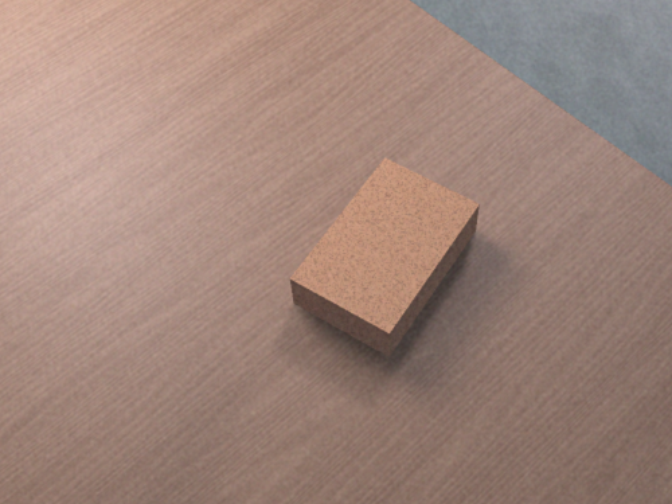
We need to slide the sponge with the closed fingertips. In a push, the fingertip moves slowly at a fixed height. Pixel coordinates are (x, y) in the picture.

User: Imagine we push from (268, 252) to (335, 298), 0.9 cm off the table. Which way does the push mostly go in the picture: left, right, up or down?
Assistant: right

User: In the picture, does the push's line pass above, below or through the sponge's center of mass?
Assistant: Below it

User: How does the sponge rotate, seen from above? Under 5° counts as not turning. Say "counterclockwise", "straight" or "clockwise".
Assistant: counterclockwise
